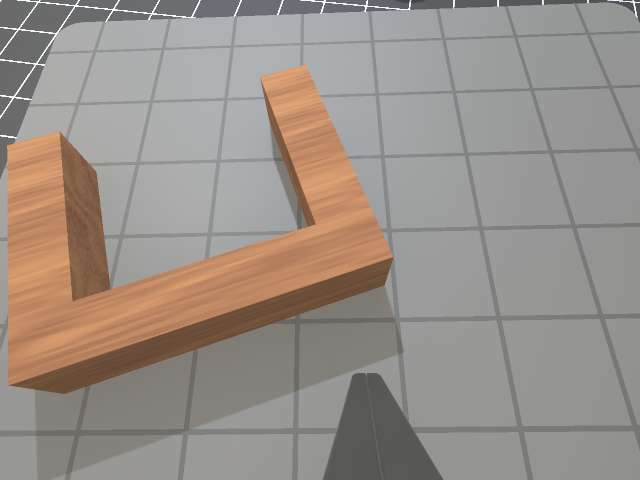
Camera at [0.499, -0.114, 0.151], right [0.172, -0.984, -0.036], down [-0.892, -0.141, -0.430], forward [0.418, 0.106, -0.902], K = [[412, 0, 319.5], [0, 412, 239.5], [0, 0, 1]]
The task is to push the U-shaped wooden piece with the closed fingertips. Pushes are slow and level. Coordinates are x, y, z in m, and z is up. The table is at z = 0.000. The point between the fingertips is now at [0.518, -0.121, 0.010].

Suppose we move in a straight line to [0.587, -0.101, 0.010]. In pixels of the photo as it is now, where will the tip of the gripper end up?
[338, 192]

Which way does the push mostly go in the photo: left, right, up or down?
up

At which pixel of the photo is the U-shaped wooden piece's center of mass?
[201, 239]

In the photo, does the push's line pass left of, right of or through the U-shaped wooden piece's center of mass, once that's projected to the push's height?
Right of it

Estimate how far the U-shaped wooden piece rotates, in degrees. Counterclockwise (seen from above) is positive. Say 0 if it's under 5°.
23
